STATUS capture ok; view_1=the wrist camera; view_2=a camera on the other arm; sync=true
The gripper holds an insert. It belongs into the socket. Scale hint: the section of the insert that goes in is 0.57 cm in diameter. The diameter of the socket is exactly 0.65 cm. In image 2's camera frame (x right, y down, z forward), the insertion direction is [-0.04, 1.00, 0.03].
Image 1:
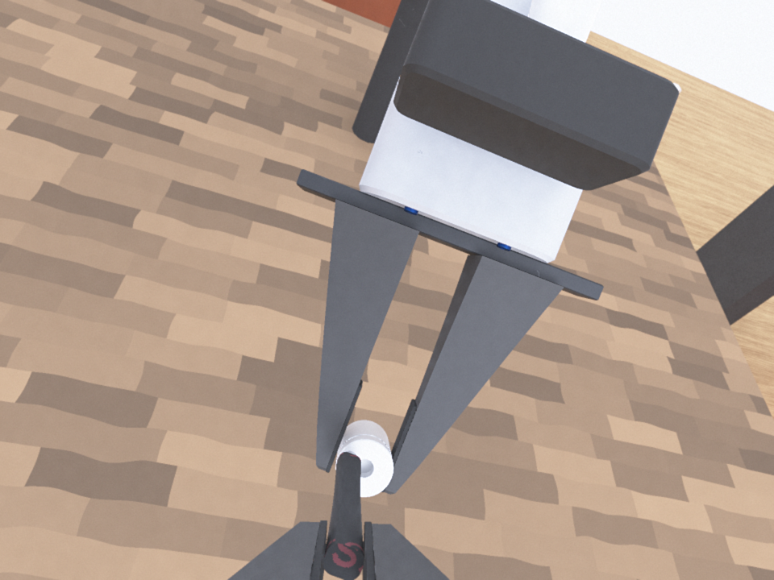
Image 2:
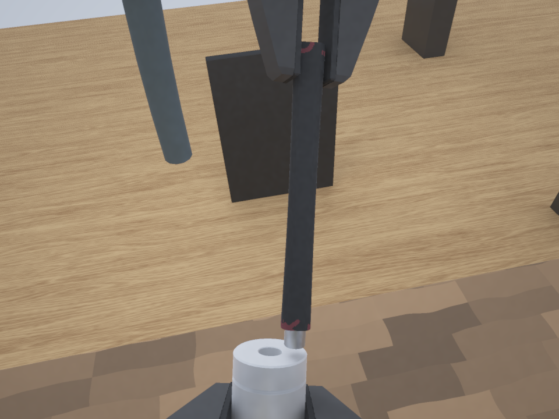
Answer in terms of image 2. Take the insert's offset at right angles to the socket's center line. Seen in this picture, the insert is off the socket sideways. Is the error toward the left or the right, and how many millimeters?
Toward the right, 6.5 mm
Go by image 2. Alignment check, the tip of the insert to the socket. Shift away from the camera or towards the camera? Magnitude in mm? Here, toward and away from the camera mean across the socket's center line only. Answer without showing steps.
away, 1.9 mm
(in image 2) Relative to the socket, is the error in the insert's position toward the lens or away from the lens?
Toward the lens
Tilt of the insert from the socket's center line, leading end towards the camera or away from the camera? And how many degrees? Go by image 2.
away, 2 degrees
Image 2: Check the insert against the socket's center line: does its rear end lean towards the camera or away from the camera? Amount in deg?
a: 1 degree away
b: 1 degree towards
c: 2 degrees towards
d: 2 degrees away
c
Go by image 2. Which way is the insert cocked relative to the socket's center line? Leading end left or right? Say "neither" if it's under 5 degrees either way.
neither
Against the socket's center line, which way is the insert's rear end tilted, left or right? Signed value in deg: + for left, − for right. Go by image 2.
-1
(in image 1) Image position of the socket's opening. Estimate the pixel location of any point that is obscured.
(364, 468)
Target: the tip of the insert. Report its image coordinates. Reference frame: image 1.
(349, 458)
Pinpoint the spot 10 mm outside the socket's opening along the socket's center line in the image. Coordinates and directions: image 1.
(364, 478)
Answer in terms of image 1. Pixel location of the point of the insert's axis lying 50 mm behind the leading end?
(346, 511)
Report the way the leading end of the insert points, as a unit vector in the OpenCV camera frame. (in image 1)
[-0.05, 0.04, 1.00]
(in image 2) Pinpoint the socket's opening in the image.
(270, 351)
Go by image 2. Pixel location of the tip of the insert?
(294, 345)
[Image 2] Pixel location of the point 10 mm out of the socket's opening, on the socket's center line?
(271, 315)
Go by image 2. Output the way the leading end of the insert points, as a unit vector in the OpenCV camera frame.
[-0.05, 1.00, 0.06]
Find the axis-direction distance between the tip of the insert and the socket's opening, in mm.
2.6 mm
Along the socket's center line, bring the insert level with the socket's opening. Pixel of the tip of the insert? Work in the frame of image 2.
(294, 354)
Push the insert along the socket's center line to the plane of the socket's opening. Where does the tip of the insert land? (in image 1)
(349, 456)
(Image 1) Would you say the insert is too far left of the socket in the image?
Yes
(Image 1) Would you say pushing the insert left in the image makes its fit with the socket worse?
Yes
